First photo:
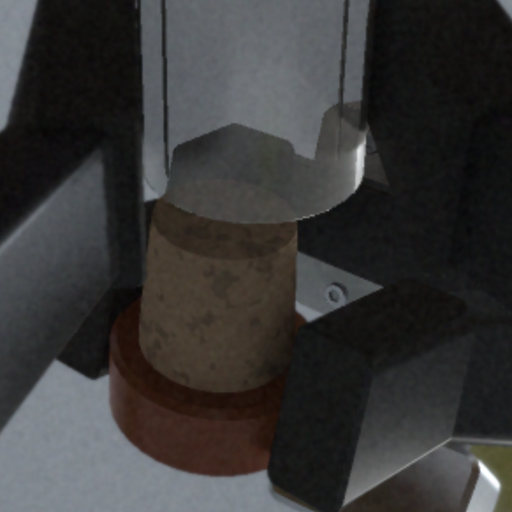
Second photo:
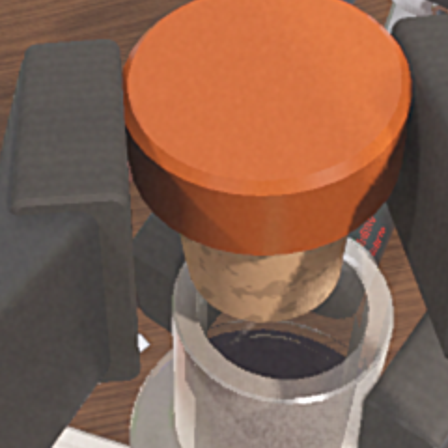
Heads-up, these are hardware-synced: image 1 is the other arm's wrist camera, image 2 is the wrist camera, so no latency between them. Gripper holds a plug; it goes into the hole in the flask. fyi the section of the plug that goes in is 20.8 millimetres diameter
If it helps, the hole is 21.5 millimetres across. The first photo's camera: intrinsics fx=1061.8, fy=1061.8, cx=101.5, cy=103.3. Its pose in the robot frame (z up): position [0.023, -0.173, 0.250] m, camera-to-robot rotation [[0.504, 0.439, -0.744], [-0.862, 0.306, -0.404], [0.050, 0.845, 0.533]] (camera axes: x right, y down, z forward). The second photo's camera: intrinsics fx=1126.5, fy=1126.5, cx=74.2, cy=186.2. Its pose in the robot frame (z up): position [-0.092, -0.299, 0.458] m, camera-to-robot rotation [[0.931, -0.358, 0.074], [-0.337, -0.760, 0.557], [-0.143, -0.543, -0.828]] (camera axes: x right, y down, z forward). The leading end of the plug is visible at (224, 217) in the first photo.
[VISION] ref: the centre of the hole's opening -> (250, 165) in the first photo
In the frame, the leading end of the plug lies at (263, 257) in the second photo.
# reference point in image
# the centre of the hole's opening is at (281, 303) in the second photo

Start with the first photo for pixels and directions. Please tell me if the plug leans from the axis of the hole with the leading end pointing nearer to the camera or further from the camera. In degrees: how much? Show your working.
Leading end at (224, 217)
30 mm back along its center line: (211, 395)
If it were straight, that would be at (222, 397)
The difference has a component of 1.8 px further from the camera
At about 4.89 px/mm, that's 1.8 / 4.89 = 0.4 mm
Its rear end leans asin(0.4 / 30) = 1° that way, so its leading end points nearer to the camera
Answer: 1 degree nearer

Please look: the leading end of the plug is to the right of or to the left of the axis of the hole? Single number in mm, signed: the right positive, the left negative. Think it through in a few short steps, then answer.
Leading end at (224, 217), hole at (250, 165)
Gap along the axis ≈ 7.5 mm
Pushed straight in, it lands at (224, 166)
Its miss has a component of 25.6 px to the left
Scale that way ≈ 8.04 px/mm
Offset = 25.6 / 8.04 = 3.2 mm
Answer: -3.2

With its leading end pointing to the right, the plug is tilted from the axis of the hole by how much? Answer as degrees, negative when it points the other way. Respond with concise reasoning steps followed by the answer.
Leading end at (224, 217)
30 mm back along its center line: (211, 395)
If it were straight, that would be at (222, 397)
The difference has a component of 11.4 px to the left
At about 7.13 px/mm, that's 11.4 / 7.13 = 1.6 mm
Its rear end leans asin(1.6 / 30) = 3° that way, so its leading end points to the right
Answer: 3
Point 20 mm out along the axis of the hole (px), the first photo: (247, 295)
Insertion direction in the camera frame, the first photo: [-0.04, -0.90, -0.44]
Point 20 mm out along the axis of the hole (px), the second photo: (292, 208)
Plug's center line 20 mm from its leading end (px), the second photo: (262, 150)
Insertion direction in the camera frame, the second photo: [0.08, 0.61, 0.79]
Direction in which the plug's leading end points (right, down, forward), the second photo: [0.13, 0.63, 0.77]
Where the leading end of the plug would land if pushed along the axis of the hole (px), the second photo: (260, 290)

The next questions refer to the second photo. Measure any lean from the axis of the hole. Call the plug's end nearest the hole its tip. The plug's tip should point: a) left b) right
a
